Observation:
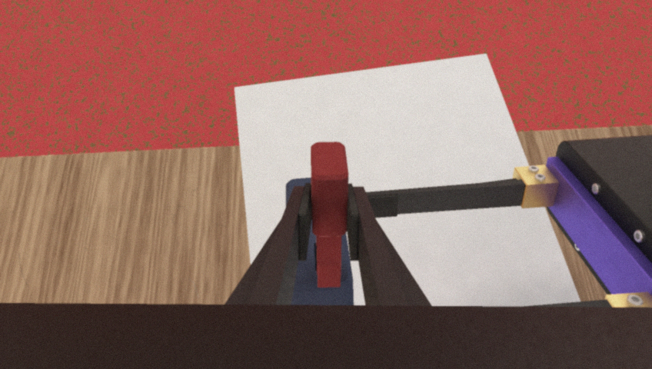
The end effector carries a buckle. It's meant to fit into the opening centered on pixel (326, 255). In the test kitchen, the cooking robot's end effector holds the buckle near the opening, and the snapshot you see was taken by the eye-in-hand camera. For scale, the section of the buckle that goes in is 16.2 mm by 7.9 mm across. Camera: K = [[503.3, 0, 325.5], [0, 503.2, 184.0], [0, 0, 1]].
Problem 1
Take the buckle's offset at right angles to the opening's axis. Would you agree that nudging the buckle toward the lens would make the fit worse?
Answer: Yes
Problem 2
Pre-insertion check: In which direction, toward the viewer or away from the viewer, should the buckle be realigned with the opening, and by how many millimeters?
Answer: Away from the viewer, 12.1 mm
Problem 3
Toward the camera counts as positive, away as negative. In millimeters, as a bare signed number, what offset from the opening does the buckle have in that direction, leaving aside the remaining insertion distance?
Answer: 12.1
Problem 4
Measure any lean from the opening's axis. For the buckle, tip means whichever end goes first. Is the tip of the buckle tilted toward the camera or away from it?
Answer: away
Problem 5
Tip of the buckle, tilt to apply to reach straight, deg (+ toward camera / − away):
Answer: 3°
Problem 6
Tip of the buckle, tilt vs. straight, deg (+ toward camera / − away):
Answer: -3°
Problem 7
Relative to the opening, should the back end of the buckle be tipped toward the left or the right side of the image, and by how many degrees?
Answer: Toward the left side, 3 degrees
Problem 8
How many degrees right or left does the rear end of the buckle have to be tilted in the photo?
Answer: 3° left.
